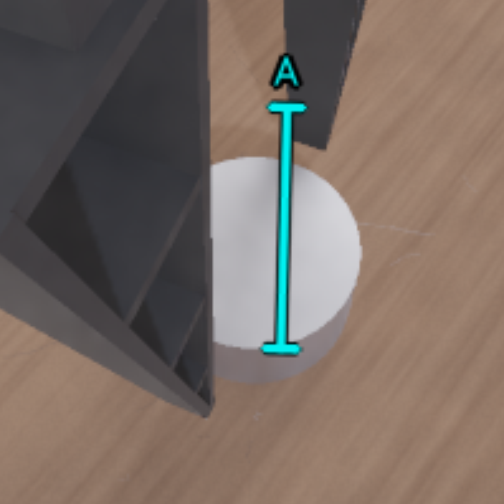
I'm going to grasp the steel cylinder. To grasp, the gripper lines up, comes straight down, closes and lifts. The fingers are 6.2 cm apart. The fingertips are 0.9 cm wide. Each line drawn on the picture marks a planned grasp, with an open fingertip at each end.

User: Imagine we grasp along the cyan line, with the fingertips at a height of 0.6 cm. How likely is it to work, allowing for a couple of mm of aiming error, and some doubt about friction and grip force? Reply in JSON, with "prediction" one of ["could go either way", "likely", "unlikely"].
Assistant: {"prediction": "unlikely"}
